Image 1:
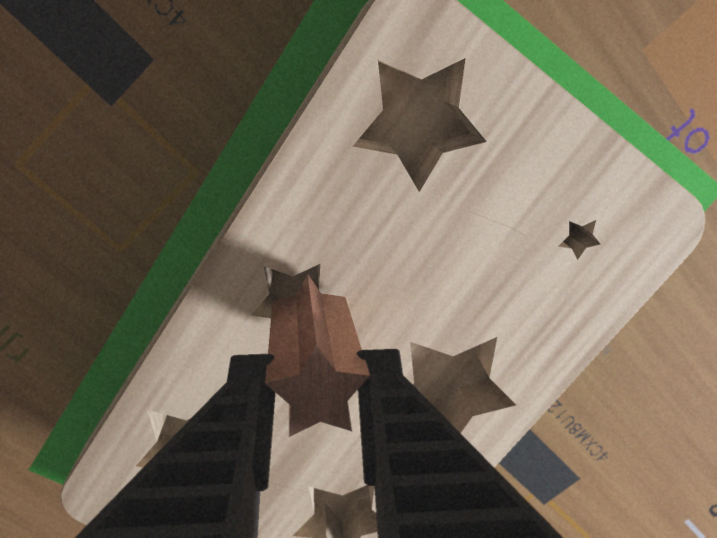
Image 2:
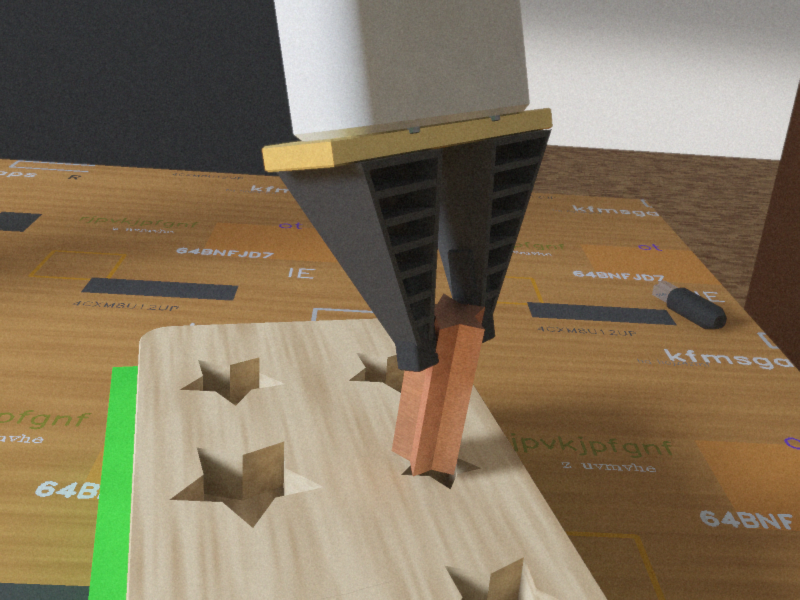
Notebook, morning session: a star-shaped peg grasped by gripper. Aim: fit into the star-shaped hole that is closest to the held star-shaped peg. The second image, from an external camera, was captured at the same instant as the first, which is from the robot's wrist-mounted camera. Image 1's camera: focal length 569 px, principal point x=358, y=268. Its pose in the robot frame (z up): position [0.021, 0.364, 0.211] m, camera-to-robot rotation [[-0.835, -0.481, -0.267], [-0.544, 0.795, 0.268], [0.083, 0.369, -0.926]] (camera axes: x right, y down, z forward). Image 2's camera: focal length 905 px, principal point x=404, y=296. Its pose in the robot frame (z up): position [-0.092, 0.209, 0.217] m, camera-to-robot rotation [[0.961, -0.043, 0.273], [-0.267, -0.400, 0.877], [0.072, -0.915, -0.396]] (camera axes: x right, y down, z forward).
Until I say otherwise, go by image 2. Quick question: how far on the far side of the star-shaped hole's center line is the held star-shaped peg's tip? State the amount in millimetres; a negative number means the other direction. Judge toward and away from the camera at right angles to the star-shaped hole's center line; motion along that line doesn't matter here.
-2
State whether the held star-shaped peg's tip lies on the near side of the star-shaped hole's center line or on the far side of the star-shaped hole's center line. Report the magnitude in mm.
2 mm to the near side
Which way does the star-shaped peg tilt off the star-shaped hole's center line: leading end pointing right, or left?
Left
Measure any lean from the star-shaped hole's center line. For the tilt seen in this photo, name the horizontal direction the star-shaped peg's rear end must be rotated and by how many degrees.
Left, 4°
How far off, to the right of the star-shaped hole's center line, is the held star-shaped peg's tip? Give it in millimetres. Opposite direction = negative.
-4
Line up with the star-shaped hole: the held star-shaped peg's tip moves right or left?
Right
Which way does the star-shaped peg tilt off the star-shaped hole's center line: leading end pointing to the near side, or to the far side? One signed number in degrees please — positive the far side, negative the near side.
+6
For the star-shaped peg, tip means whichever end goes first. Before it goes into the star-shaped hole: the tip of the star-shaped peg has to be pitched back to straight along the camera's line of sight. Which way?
Toward the lens
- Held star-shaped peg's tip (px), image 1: x=309, y=310
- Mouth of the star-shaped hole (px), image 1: x=294, y=300
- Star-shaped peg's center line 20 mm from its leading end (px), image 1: x=312, y=337
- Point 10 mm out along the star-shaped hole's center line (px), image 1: x=293, y=316
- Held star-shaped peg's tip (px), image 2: x=426, y=456
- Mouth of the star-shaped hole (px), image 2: x=438, y=463
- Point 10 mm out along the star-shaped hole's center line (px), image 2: x=441, y=435
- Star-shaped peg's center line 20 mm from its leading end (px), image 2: x=436, y=402
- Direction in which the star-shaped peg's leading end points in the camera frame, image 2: [-0.14, 0.86, 0.49]
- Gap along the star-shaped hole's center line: 4 mm
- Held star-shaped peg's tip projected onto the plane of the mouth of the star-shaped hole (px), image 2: x=425, y=467
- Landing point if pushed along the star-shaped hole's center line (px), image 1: x=309, y=304
